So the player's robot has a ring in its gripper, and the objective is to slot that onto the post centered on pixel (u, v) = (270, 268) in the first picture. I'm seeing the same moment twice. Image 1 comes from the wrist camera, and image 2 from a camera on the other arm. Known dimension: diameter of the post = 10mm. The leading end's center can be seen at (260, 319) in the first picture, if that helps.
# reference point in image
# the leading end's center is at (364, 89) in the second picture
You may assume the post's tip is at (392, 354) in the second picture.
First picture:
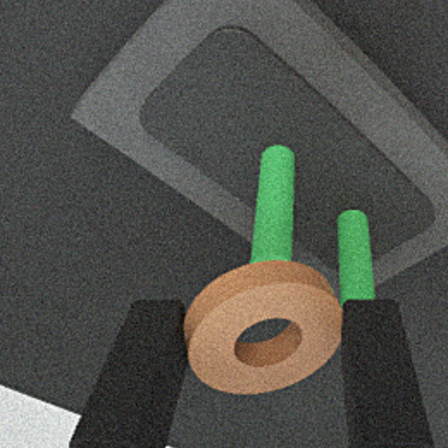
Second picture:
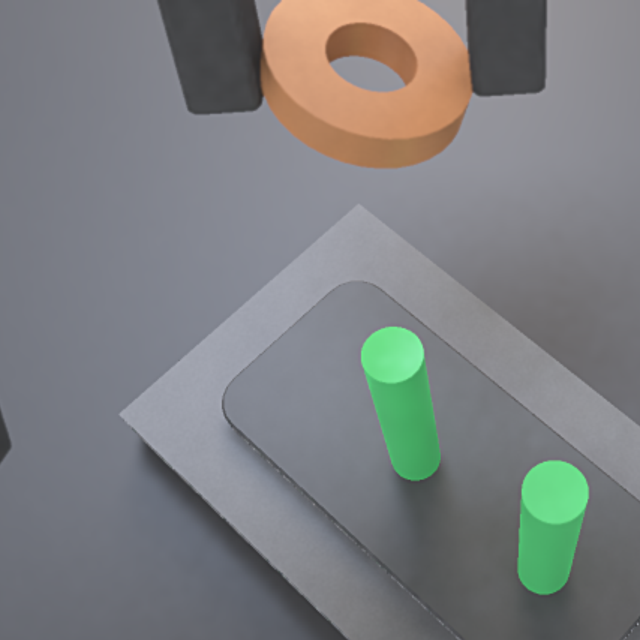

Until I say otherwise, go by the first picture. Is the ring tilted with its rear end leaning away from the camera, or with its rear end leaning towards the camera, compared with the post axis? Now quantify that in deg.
towards, 5°
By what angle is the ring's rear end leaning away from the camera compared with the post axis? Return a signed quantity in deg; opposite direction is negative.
-5
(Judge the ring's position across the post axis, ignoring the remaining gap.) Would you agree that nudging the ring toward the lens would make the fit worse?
Yes
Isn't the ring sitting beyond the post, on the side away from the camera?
No
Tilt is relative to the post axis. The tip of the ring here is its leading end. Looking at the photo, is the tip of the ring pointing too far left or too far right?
It's pointing too far left.
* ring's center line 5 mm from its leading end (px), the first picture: (267, 339)
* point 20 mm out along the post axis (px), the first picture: (266, 333)
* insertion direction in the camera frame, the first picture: [0.01, -0.80, 0.59]
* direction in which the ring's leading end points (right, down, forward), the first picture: [-0.29, -0.73, 0.62]
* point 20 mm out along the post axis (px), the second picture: (377, 289)
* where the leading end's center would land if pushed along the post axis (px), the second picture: (391, 233)
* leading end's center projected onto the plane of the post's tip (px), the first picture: (269, 196)
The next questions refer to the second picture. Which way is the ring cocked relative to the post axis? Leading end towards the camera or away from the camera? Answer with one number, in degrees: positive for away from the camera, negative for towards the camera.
-1
